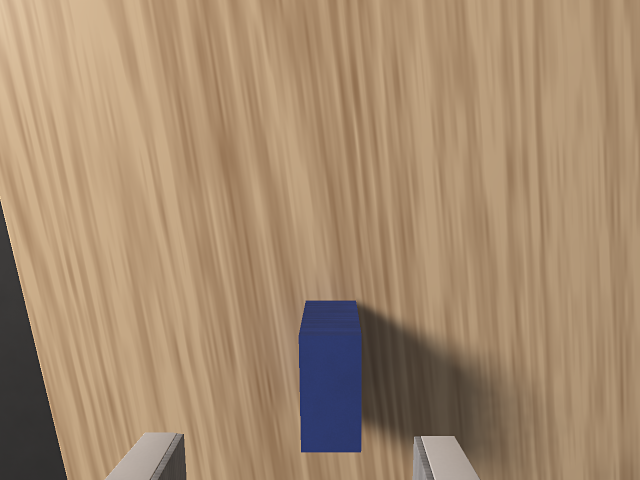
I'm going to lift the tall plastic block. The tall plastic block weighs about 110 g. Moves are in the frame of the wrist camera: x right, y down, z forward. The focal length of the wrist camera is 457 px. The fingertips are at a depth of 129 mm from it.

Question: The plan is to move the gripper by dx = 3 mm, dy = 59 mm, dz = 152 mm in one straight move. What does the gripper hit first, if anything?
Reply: Nothing

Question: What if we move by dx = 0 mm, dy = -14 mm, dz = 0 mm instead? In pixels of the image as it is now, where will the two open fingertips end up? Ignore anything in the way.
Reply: [188, 421] and [414, 424]

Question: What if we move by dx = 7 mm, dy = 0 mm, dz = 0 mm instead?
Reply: [212, 469] and [438, 472]

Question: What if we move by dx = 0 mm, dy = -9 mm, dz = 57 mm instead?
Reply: [227, 378] and [384, 379]

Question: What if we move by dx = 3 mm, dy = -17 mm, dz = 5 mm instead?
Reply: [200, 402] and [417, 404]

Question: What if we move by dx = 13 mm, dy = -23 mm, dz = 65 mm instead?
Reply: [261, 339] and [412, 339]

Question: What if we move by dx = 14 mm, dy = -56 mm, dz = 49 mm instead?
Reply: [259, 263] and [424, 263]

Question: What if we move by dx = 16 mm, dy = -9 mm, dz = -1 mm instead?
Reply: [242, 438] and [470, 441]
